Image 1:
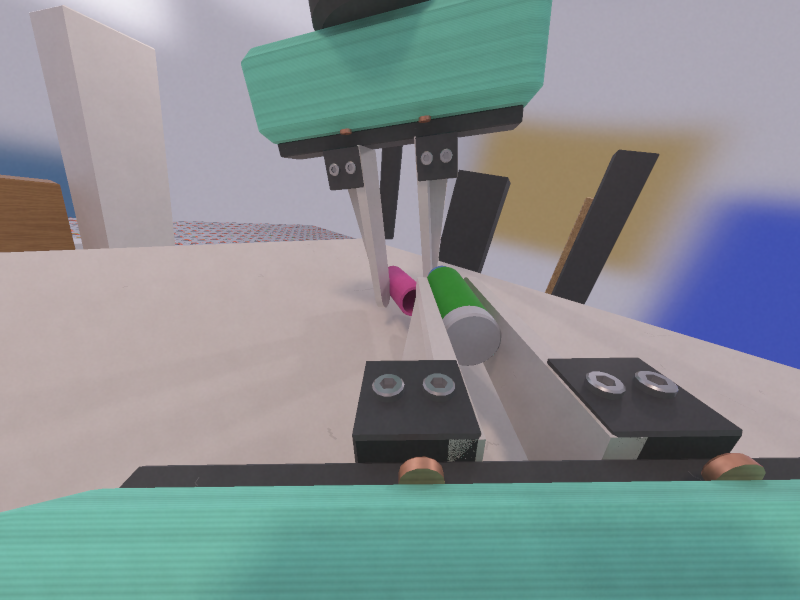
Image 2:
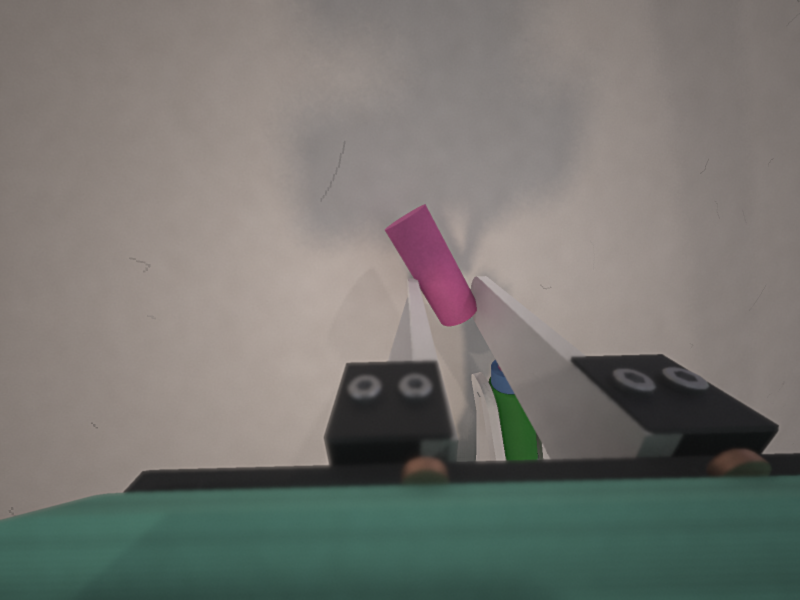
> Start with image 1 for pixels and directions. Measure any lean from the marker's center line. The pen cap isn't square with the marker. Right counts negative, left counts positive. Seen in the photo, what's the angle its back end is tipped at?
16°
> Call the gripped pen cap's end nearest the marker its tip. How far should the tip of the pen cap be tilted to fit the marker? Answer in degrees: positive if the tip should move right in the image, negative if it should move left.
-16°
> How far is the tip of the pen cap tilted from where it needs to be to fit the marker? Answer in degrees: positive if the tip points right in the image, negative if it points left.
+16°
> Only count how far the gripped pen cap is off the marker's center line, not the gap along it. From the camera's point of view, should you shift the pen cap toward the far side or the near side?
The near side
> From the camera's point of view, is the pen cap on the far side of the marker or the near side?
The far side
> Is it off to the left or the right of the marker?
left
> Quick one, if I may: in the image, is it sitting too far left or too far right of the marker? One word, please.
left
